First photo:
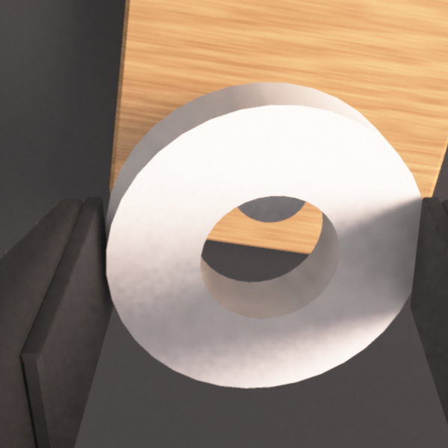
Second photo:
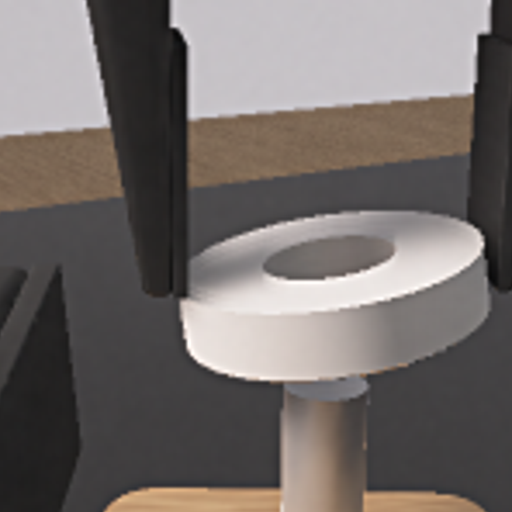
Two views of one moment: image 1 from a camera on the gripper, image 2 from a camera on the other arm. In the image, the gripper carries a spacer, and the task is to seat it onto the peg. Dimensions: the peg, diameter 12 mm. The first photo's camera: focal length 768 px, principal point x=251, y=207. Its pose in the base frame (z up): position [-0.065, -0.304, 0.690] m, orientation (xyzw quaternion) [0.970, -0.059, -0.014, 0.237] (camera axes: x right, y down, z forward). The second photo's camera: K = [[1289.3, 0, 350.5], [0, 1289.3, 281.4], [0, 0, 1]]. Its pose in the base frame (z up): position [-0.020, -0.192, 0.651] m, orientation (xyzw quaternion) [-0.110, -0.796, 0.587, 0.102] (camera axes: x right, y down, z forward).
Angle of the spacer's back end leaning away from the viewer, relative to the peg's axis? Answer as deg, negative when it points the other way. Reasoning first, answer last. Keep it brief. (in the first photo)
Leading end at x=258, y=226
10 mm back along its center line: x=271, y=261
If it were straight, that would be at x=259, y=262
The difference has a component of 0.1 px toward the viewer
At about 6.51 px/mm, that's 0.1 / 6.51 = 0.0 mm
Its back end leans asin(0.0 / 10) = 0° that way
So: 0
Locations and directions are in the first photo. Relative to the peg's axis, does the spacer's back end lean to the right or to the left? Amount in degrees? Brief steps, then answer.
Leading end at x=258, y=226
10 mm back along its center line: x=271, y=261
If it were straight, that would be at x=259, y=262
The difference has a component of 12.6 px to the right
At about 7.61 px/mm, that's 12.6 / 7.61 = 1.7 mm
Its back end leans asin(1.7 / 10) = 10° that way, so its leading end points to the left
So: right, 10°
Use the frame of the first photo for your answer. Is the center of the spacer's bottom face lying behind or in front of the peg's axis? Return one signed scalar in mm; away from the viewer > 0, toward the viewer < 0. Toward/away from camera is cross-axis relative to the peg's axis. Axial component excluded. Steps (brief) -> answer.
The first photo: leading end at x=258, y=226, peg at x=270, y=187
The second photo: leading end at x=338, y=319, peg at x=325, y=384
Let g be the gap along the axis, d the offset away from the first photo's camera, and s the offset to the right in the first photo
s ≈ -1.9 mm
In the first photo it looks 5.4 mm out along the axis: 0.44 g + 0.9 d + 0.02 s = 5.4
In the second photo it looks 9.2 mm out along the axis: 0.93 g + 0.36 d - 0.08 s = 9.2
Solving: g = 9.1 mm, d = 1.6 mm
So: +1.6
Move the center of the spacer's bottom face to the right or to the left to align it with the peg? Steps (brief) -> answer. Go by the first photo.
Leading end at x=258, y=226, peg at x=270, y=187
Gap along the axis ≈ 9.1 mm
Pushed straight on, it lands at x=258, y=197
Its miss has a component of 12.3 px to the left
Scale that way ≈ 6.54 px/mm
Offset = 12.3 / 6.54 = 1.9 mm
So: right
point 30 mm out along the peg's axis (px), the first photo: x=275, y=299
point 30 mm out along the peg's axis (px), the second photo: x=331, y=177
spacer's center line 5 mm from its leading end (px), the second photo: x=333, y=286
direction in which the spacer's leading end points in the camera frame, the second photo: [0.13, 0.94, 0.32]
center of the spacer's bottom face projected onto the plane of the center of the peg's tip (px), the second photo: x=336, y=380
